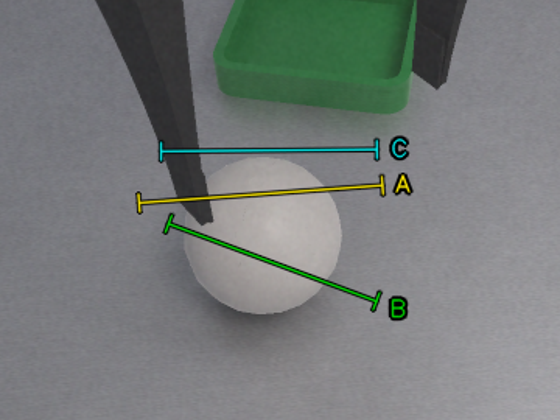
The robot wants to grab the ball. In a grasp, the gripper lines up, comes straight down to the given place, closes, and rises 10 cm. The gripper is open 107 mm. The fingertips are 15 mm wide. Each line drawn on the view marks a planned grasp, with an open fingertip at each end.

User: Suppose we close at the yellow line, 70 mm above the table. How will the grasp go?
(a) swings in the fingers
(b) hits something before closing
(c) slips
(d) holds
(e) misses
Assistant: c
